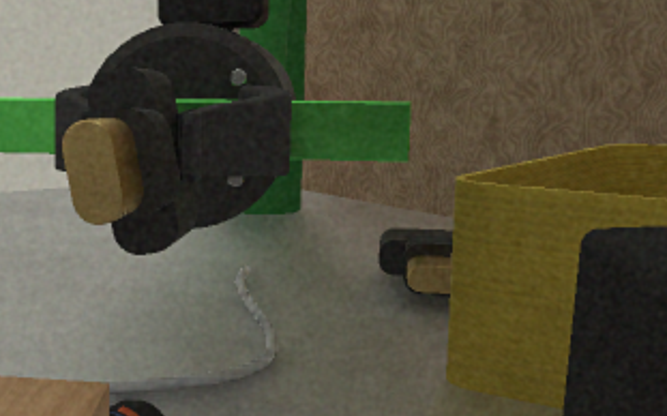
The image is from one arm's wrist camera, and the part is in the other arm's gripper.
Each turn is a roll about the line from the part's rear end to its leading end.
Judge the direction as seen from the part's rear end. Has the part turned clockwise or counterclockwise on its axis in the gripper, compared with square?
Clockwise
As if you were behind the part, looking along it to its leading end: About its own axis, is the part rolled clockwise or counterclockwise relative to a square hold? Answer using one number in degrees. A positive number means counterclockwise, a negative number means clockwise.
-12
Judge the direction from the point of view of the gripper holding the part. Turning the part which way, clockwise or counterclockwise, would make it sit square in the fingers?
Counterclockwise
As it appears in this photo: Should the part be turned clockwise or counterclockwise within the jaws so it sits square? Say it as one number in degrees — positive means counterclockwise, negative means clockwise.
-12
